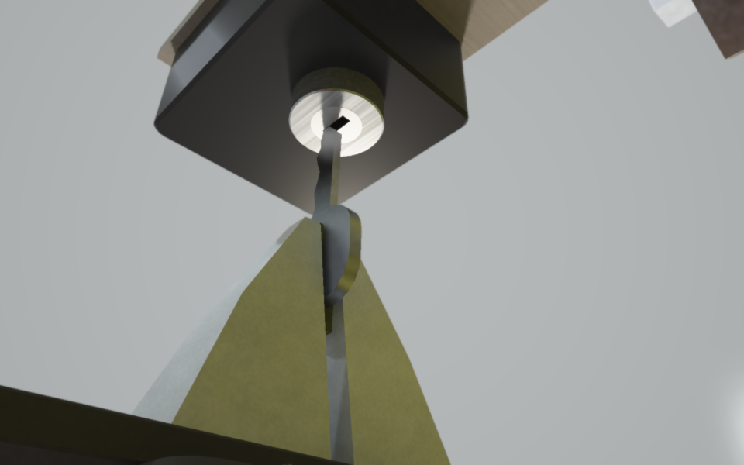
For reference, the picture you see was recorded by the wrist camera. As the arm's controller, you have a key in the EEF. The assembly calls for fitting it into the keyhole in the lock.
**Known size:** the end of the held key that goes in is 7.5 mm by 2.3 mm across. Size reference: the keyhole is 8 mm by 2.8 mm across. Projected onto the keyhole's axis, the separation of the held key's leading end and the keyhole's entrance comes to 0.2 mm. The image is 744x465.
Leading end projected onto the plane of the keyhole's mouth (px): (329, 130)
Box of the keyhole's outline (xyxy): [322, 115, 350, 135]
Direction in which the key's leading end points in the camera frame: [0.02, -0.83, 0.56]
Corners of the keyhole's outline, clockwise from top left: (322, 130), (342, 115), (350, 120), (330, 135)
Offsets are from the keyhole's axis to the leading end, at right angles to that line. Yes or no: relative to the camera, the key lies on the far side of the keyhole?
Yes
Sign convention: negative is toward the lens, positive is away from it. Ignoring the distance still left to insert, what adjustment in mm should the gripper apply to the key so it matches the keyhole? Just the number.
-1.9
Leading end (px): (329, 130)
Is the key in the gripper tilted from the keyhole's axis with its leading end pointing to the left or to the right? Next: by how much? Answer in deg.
0°
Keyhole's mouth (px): (336, 125)
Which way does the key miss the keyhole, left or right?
left
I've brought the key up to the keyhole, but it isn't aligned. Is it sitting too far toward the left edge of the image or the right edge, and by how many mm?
The left edge, 1.7 mm
